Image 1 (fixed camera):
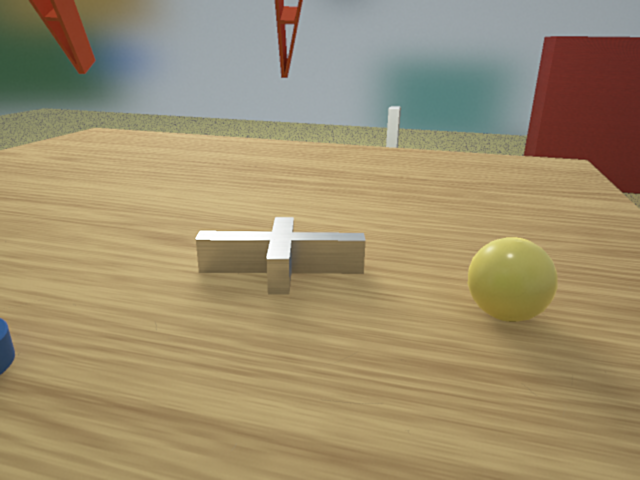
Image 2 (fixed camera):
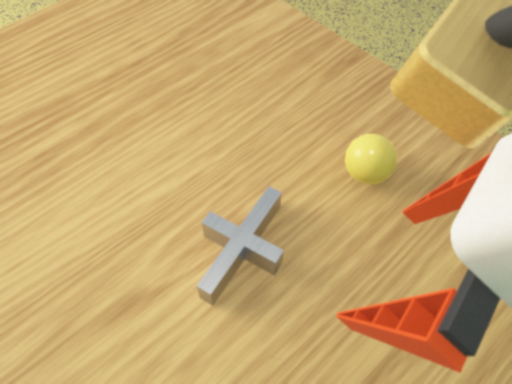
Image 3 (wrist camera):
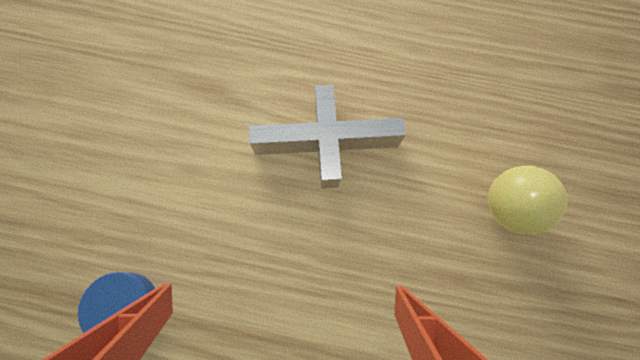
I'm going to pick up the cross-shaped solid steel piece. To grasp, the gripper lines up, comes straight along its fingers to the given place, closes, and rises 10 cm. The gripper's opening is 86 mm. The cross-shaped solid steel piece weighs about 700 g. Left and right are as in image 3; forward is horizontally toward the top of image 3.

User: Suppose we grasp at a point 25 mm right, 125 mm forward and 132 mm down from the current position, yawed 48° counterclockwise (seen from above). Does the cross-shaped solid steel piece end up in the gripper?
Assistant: No.
